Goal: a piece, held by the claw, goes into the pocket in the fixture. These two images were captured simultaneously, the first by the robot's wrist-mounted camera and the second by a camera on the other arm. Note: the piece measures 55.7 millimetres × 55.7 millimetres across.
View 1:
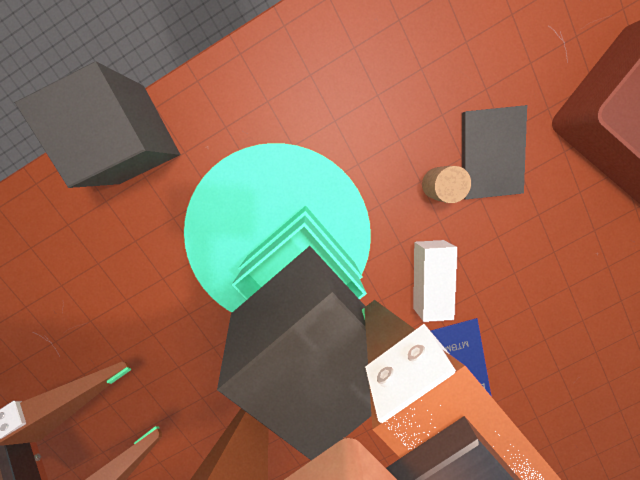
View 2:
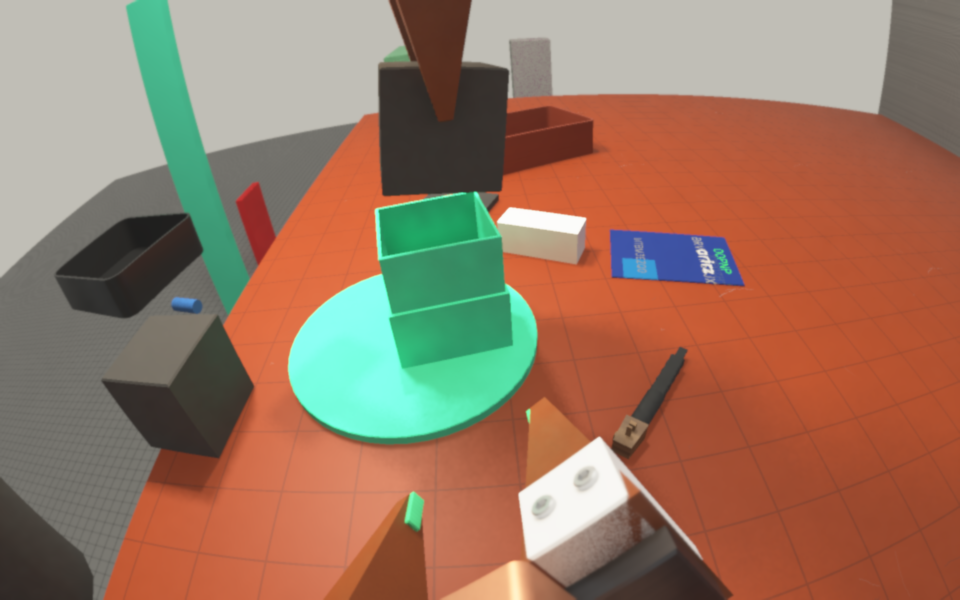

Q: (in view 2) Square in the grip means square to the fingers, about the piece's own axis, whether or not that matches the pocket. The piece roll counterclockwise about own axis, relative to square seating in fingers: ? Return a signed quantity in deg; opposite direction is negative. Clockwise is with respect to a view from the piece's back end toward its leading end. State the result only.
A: -1
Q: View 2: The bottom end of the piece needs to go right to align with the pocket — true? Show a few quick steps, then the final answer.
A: Leading end at (435, 177), pocket at (432, 220)
Gap along the axis ≈ 24.4 mm
Pushed straight in, it lands at (441, 219)
Its miss has a component of 8.9 px right
Scale that way ≈ 1.87 px/mm
Offset = 8.9 / 1.87 = 4.8 mm
Answer: no
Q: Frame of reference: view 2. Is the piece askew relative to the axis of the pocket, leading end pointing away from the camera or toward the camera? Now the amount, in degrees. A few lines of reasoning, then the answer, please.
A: If it were straight, the piece would be seen about 69° from end-on
It's seen about 73° from end-on
Its back end leans 73 - 69 = 4° away from the camera, so its leading end points toward the camera
Answer: toward, 4°
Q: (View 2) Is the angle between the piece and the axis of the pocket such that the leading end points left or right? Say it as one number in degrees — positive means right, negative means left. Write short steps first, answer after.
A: Leading end at (435, 177)
30 mm back along its center line: (436, 119)
If it were straight, that would be at (427, 121)
The difference has a component of 8.5 px right
At about 2.05 px/mm, that's 8.5 / 2.05 = 4.1 mm
Its back end leans asin(4.1 / 30) = 8° that way, so its leading end points left
Answer: -8
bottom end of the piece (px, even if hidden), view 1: (303, 311)
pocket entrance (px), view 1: (299, 289)
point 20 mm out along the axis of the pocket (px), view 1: (298, 302)
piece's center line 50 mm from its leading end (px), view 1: (319, 371)
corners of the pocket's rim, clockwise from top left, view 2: (378, 209), (473, 191), (497, 235), (381, 257)
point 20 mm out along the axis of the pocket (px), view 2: (427, 186)
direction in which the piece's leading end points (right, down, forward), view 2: [-0.04, 0.85, 0.52]
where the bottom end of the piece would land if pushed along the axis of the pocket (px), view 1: (304, 295)
